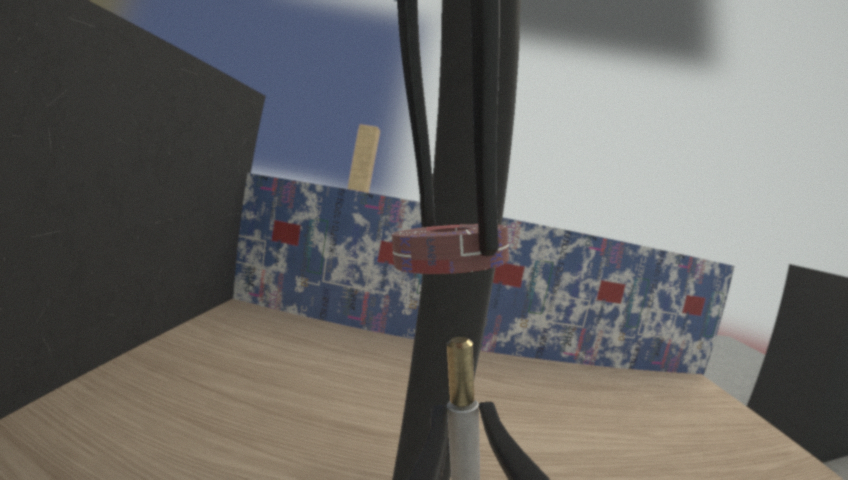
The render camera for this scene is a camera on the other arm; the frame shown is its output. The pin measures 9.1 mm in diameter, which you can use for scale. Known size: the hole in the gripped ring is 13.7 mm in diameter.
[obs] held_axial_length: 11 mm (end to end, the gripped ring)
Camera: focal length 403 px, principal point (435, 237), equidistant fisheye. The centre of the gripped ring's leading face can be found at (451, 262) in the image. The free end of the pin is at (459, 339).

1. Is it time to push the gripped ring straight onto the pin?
Yes. It's lined up and straight, so slide it straight on.
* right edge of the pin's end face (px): (468, 339)
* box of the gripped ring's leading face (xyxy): [394, 253, 508, 274]
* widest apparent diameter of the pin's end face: 17 px
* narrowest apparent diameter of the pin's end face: 6 px
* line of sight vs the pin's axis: 69 deg
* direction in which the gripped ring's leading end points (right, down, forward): [0.07, 0.99, 0.10]
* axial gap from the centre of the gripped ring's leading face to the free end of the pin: 28.0 mm
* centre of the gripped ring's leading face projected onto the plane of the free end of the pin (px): (455, 341)
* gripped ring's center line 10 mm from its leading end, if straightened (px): (449, 232)
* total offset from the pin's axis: 2.0 mm
